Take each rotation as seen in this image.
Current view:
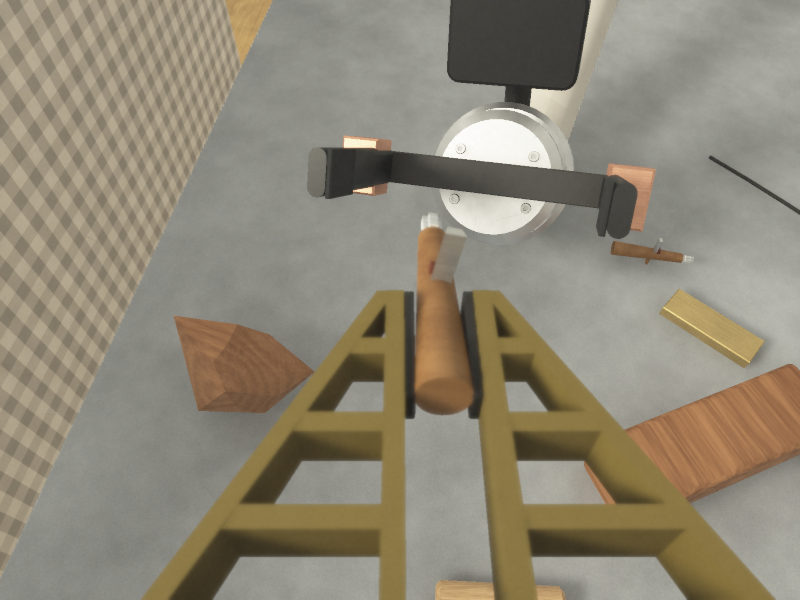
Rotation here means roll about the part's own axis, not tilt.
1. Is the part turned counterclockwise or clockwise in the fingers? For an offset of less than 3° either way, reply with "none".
Clockwise
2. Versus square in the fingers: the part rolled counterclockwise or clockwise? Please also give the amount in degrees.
Clockwise, 12°
